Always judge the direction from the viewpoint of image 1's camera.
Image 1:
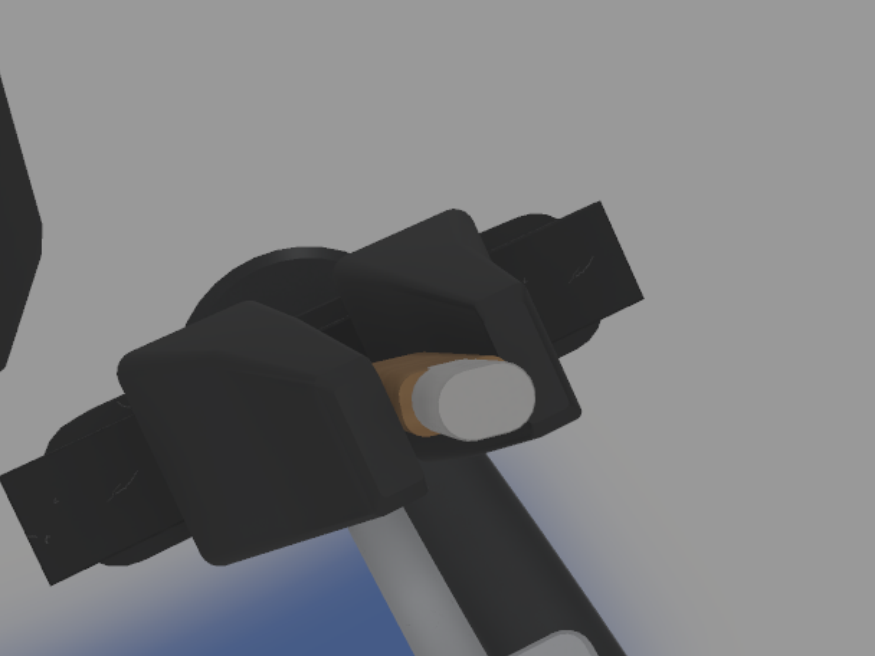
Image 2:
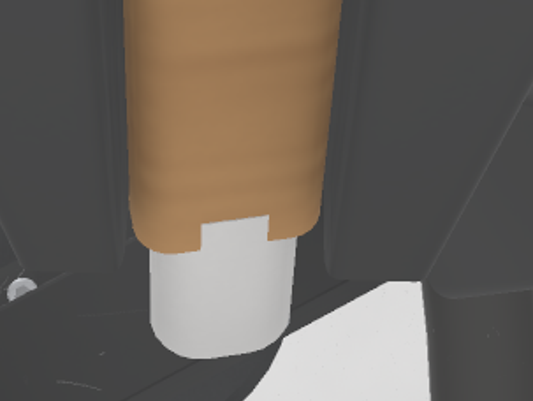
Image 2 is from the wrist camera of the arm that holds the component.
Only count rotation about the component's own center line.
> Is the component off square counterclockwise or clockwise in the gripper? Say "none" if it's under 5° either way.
clockwise
